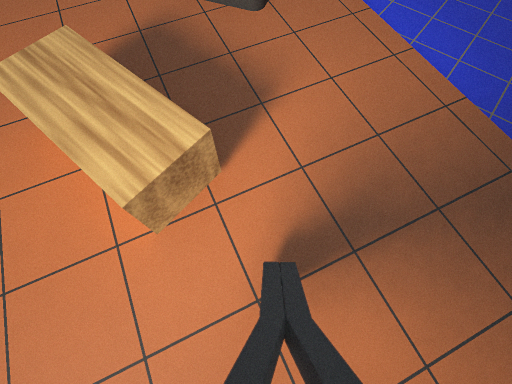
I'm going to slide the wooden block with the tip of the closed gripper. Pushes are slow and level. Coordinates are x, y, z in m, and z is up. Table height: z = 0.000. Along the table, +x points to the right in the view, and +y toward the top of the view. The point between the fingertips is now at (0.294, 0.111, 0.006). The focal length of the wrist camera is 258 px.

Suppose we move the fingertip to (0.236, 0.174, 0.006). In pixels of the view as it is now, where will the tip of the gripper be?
(173, 156)

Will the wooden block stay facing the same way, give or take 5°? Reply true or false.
false

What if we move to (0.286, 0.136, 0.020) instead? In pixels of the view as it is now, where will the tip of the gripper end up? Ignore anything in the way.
(261, 211)
